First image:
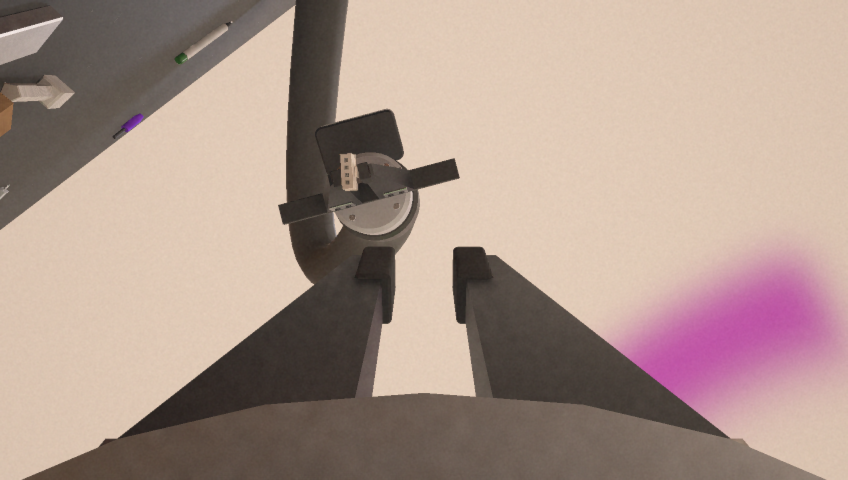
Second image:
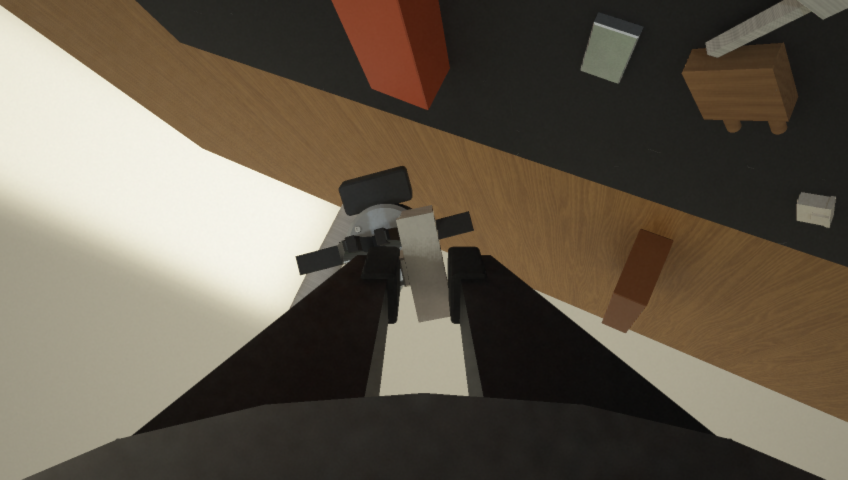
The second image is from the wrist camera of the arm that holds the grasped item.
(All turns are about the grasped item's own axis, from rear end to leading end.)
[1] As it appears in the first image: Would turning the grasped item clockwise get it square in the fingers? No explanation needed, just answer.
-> No
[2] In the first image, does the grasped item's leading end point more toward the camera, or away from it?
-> Toward
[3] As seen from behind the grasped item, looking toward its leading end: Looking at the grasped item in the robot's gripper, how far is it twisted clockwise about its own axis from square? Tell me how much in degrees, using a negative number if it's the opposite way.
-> -12
